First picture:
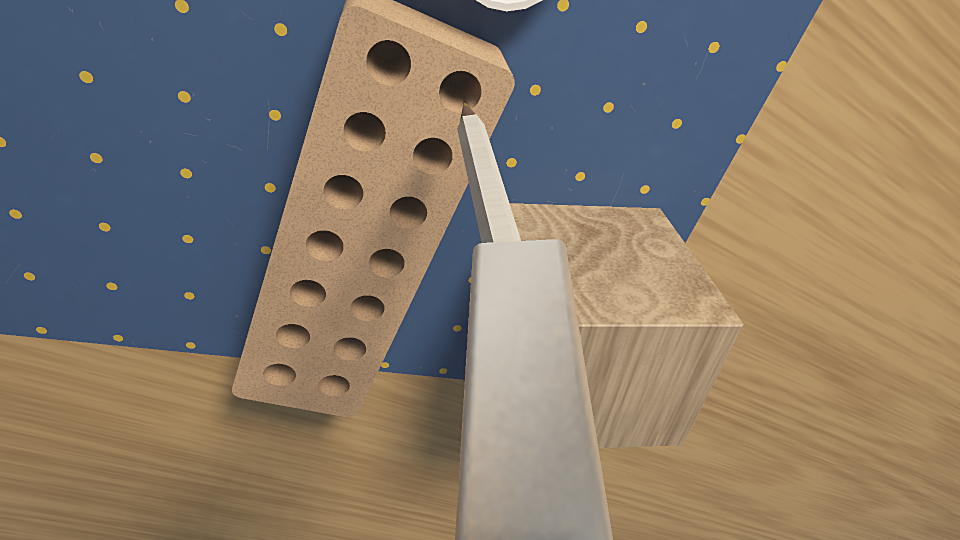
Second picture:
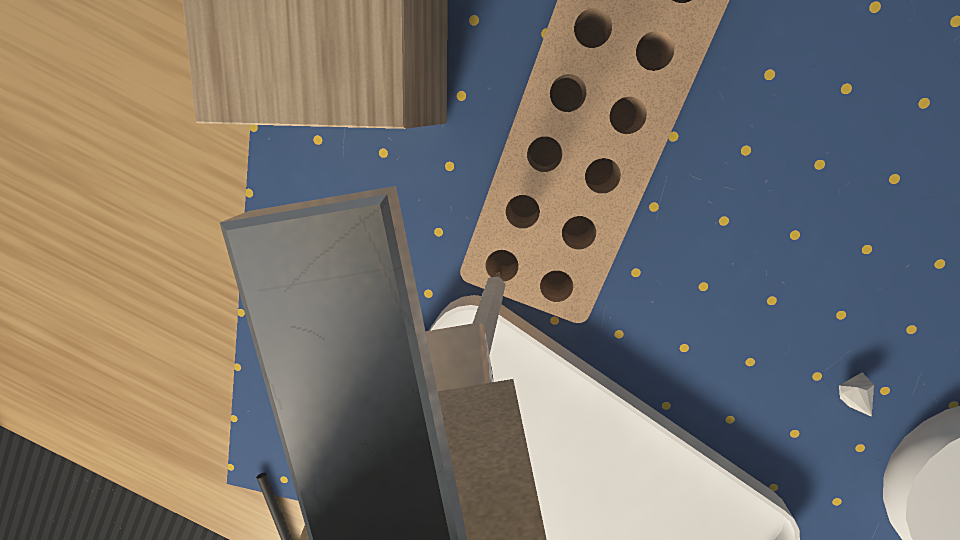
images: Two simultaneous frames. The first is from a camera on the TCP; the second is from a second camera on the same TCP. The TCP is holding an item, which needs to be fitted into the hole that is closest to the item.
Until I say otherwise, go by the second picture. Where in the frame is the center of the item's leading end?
(499, 272)
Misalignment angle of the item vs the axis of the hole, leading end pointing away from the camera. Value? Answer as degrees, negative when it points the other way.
0
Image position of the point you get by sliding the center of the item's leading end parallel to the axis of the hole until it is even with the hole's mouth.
(501, 265)
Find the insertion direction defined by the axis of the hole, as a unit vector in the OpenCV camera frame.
[0.11, -0.27, 0.96]
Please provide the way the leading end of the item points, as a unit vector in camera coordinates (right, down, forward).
[0.11, -0.27, 0.96]
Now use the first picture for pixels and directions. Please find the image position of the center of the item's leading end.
(464, 104)
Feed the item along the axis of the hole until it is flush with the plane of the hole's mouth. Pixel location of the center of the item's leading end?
(461, 92)
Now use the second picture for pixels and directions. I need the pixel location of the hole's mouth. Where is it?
(501, 265)
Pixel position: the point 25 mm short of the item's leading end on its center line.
(494, 289)
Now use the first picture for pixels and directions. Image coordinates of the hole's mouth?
(460, 92)
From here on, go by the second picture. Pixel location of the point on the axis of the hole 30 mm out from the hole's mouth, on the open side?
(496, 284)
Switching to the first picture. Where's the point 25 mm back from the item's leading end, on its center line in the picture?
(472, 133)
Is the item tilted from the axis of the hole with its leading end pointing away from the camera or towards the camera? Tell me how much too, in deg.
0 deg
